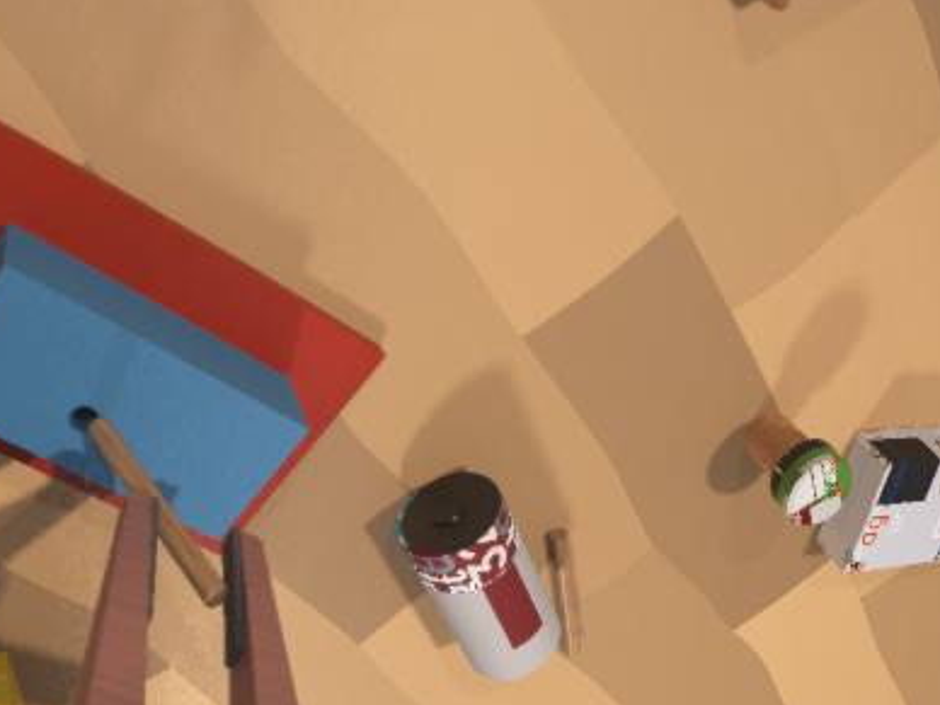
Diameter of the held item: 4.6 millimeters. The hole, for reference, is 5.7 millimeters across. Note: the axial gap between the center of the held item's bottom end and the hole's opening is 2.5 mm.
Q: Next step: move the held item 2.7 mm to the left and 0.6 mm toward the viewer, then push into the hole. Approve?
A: Not yet. Tilt the held item's tail end 20 degrees to the left and 9 degrees toward the viewer, pivoting on its tip. Then make that move, and slide it straight in.
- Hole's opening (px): (83, 419)
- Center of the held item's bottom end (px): (99, 427)
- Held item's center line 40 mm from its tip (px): (199, 571)
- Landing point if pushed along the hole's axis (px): (98, 420)
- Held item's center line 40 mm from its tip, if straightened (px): (114, 563)
